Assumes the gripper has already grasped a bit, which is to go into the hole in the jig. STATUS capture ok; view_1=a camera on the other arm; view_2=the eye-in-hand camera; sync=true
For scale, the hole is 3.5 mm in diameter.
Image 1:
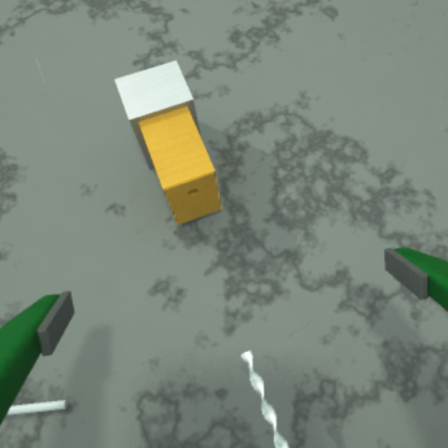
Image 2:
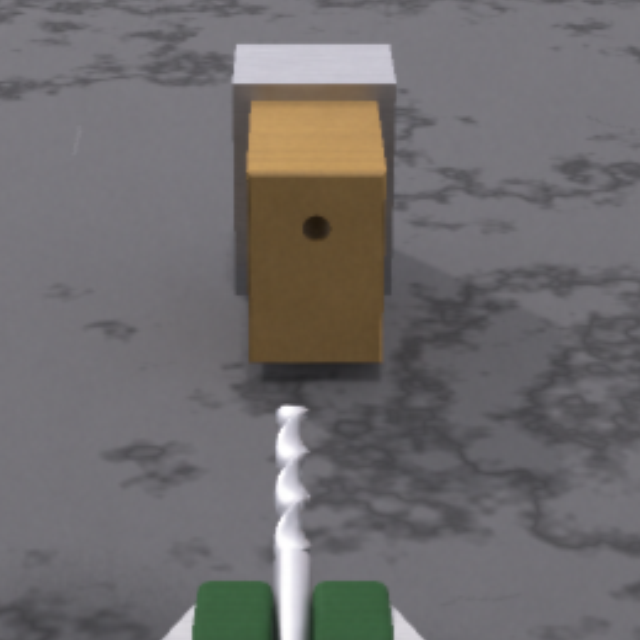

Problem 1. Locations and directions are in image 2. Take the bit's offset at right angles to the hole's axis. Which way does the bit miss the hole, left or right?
left
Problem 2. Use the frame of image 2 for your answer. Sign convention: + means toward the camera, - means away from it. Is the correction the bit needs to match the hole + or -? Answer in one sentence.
The correction is -.
